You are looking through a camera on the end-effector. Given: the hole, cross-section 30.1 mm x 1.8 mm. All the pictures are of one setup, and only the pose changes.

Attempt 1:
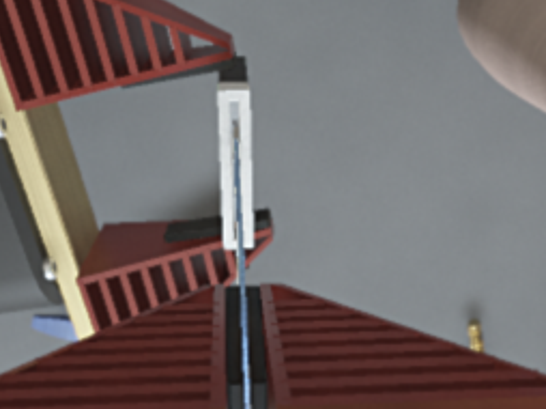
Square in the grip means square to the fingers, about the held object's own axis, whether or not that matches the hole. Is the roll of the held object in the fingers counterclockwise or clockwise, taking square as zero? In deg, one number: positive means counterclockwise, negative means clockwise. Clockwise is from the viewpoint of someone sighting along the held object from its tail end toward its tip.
0.0
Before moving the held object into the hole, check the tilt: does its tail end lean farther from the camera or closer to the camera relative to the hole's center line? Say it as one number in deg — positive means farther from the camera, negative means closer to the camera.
0.0
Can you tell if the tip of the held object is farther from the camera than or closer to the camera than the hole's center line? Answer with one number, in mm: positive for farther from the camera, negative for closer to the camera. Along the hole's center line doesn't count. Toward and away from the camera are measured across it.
0.0
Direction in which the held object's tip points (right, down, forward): [-0.05, -0.48, 0.87]

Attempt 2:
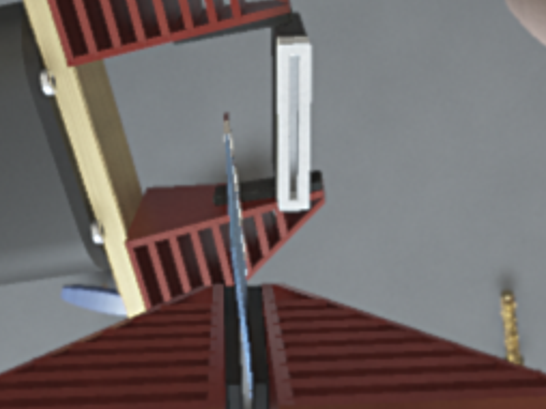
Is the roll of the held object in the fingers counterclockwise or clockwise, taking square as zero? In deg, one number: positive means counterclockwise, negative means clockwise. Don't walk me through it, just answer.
4.8
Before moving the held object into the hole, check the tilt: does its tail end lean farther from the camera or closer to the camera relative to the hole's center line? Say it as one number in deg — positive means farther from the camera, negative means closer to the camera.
1.3
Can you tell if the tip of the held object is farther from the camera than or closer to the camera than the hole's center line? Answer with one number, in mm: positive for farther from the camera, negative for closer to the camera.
5.7
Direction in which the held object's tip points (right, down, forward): [-0.06, -0.52, 0.85]

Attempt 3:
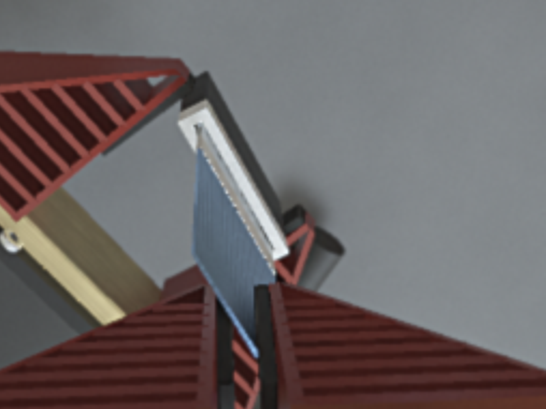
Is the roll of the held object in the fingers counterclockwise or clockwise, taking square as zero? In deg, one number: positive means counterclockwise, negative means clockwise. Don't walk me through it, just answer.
26.2
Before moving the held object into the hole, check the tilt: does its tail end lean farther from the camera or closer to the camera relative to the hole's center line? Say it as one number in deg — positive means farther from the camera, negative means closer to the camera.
0.1
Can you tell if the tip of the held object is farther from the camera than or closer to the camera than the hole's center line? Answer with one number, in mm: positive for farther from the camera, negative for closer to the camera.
0.2
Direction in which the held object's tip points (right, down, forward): [-0.05, -0.49, 0.87]

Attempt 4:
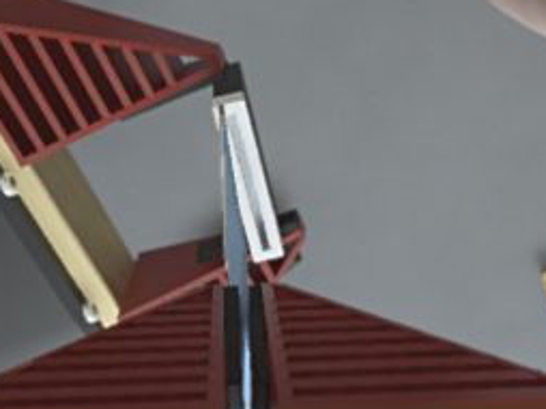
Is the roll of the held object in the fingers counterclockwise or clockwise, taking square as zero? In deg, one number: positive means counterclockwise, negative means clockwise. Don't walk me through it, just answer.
-0.4
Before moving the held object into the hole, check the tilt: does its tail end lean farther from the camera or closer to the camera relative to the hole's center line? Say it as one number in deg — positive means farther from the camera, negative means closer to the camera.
3.7
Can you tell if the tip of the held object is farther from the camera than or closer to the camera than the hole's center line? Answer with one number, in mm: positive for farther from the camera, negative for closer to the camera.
-3.7
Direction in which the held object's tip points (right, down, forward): [-0.11, -0.56, 0.82]

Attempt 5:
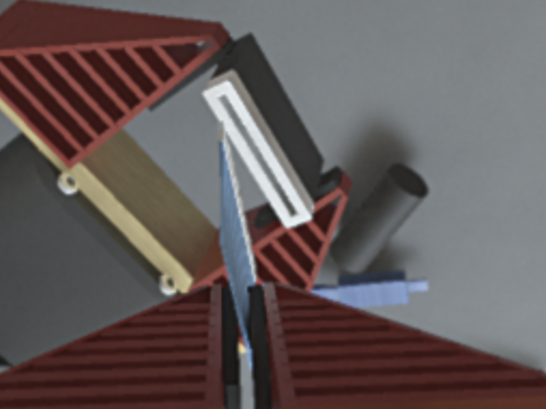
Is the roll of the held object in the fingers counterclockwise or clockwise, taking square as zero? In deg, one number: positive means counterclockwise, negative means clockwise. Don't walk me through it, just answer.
10.0
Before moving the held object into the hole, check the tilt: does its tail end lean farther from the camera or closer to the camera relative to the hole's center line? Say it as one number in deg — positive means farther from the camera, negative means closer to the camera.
-11.9
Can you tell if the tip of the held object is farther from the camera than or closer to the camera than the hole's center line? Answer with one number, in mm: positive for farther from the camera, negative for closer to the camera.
2.3
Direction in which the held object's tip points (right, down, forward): [-0.05, -0.48, 0.87]

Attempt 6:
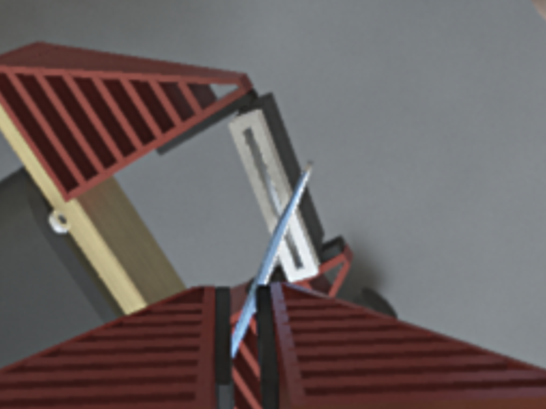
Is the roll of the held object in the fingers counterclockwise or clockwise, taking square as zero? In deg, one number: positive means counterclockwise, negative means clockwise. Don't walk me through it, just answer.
-21.2
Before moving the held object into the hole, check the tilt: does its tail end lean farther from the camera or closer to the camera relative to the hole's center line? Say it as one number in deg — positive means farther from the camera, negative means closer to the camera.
-2.8
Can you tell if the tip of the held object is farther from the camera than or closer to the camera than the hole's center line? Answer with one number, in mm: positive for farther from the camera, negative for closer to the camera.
4.0
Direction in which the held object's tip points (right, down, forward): [0.15, -0.30, 0.94]

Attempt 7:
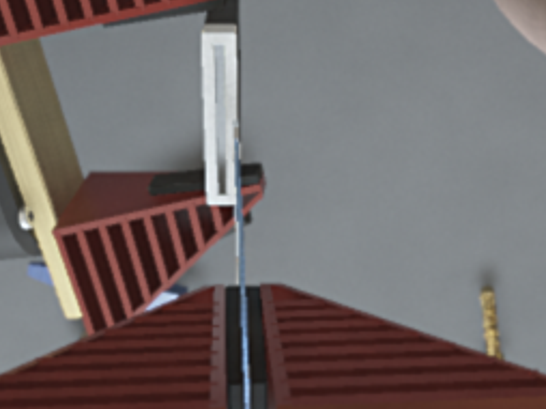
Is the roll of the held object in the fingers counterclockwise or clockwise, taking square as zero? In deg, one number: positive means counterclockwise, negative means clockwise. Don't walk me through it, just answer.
0.0
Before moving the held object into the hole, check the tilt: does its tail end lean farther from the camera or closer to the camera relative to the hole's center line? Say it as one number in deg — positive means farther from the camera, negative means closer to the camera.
-3.6
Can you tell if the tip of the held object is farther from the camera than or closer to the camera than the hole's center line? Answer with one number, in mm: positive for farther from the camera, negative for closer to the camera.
12.7
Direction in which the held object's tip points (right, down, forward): [-0.05, -0.48, 0.87]
